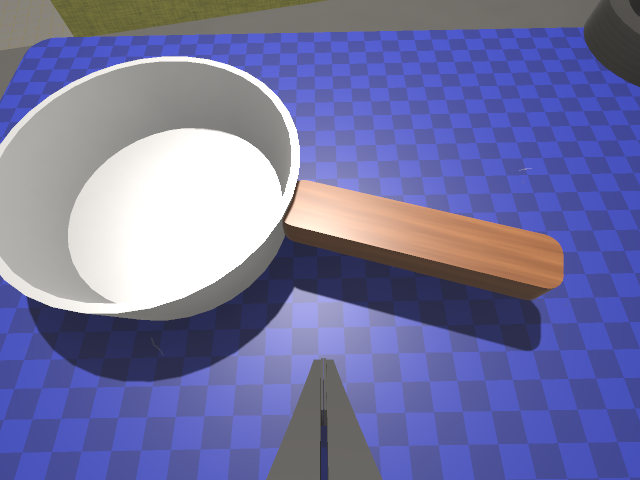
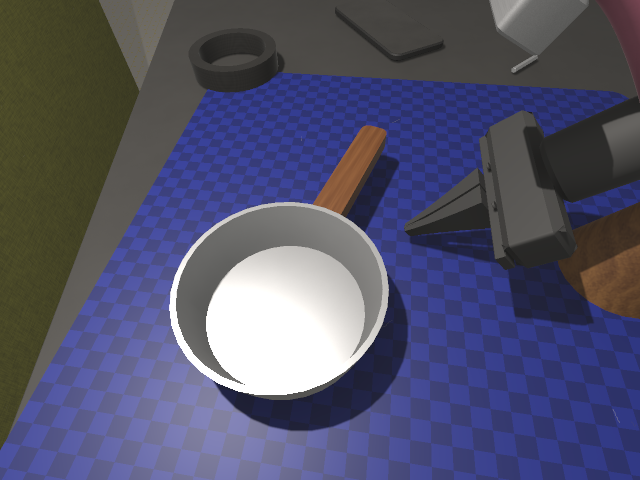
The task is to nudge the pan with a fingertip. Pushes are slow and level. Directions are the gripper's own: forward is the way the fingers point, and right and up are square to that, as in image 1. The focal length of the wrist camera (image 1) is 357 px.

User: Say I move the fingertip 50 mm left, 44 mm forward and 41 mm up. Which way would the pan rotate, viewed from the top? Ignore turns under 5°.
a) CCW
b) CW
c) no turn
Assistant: c
